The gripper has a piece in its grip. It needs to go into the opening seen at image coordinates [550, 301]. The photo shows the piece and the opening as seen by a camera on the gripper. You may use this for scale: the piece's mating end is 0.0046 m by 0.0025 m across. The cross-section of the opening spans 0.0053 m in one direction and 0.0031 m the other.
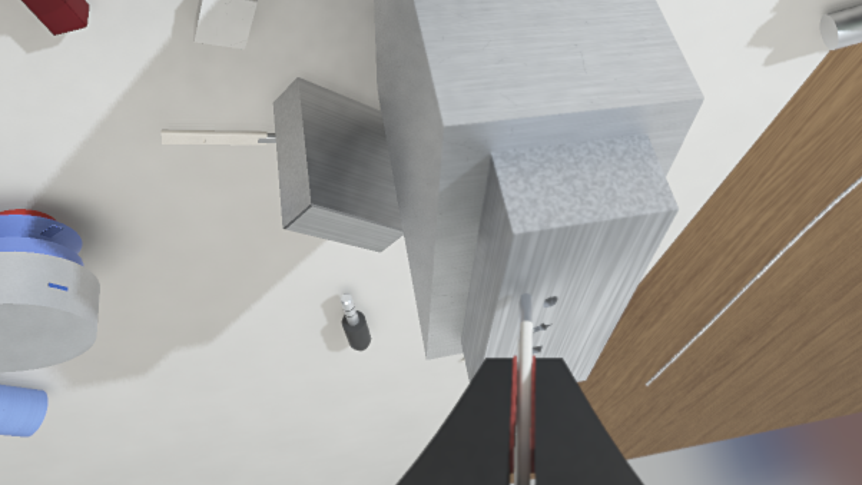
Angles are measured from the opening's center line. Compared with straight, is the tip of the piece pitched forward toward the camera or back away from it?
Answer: The tip is pitched back away from the camera.
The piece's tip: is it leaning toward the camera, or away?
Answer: away
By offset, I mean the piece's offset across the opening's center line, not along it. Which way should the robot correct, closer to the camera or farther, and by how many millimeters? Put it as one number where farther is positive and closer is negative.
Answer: +9.9 mm
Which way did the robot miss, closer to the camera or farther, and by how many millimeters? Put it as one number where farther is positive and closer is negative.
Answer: -9.9 mm
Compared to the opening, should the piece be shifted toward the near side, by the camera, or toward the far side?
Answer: Toward the far side, 9.9 mm.
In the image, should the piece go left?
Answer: No
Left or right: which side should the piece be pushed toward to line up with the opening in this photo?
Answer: right
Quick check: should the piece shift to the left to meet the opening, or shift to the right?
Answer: It should shift to the right.
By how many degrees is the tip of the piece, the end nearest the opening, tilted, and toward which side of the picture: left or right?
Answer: 14° to the right
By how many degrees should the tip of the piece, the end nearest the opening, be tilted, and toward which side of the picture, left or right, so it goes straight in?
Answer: 14° to the left
